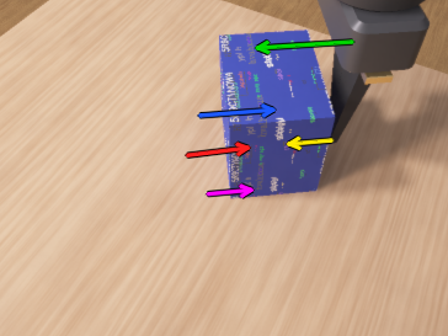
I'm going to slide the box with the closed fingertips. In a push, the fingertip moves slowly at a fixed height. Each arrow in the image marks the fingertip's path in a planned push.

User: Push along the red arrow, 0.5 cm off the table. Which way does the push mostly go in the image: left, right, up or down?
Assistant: right

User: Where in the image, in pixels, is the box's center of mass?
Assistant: (269, 114)

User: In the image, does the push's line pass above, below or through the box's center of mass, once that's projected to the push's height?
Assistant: Through it

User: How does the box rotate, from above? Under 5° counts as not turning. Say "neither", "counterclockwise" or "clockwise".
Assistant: neither
